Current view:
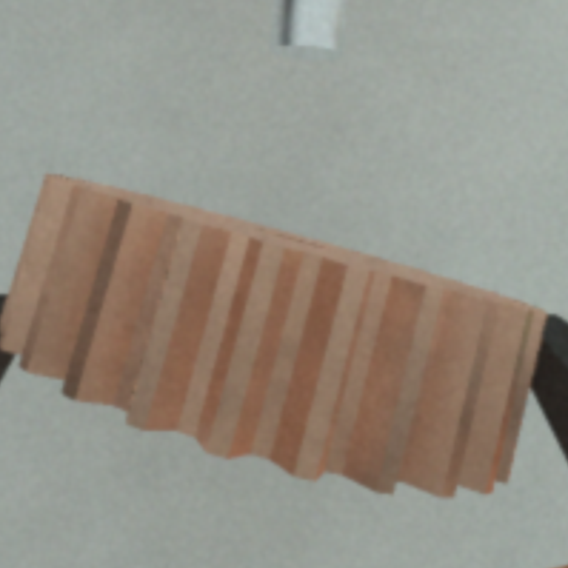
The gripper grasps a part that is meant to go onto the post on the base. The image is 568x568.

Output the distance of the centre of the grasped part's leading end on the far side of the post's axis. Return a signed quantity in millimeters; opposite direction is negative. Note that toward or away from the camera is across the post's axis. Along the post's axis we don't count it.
1

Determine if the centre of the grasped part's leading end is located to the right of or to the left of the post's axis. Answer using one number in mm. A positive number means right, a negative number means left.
0

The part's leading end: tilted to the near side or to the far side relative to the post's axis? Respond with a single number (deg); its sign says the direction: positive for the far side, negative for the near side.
0
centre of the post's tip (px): (306, 52)
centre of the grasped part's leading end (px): (293, 239)
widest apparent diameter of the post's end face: 73 px
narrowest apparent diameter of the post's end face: 14 px
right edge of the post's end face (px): (342, 55)
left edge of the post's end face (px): (269, 50)
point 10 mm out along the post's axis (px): (298, 148)
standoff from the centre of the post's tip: 19 mm
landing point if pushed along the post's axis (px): (307, 54)
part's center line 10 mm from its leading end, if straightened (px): (285, 340)
